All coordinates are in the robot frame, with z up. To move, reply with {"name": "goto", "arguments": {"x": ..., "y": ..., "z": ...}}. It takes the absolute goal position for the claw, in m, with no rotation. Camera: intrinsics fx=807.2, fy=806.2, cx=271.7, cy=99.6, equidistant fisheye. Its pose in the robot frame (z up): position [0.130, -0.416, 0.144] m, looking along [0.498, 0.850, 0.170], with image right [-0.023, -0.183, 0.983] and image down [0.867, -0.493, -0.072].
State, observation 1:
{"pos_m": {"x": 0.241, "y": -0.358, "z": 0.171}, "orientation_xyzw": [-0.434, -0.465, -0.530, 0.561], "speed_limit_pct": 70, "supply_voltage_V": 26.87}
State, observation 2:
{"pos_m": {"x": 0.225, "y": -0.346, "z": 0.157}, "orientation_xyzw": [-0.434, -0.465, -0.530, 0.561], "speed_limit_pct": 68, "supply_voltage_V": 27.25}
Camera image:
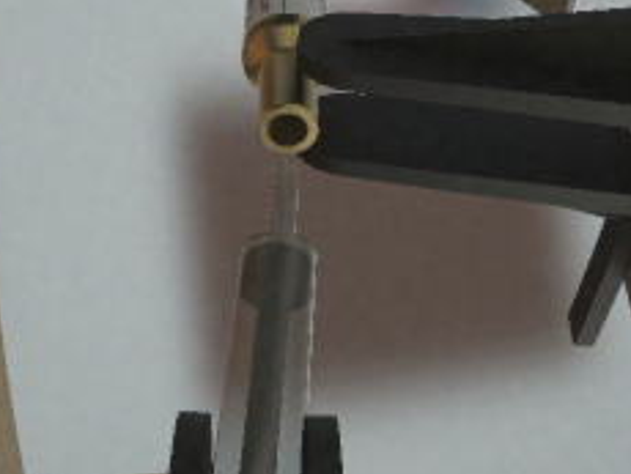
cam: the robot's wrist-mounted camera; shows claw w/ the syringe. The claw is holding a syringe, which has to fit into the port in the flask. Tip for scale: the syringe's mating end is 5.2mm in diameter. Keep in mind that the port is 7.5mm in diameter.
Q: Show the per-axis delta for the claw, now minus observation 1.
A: {"x": -0.016, "y": 0.012, "z": -0.014}
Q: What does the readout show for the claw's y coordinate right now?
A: -0.346 m
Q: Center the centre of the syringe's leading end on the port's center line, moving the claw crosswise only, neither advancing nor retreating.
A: {"name": "goto", "arguments": {"x": 0.219, "y": -0.346, "z": 0.157}}
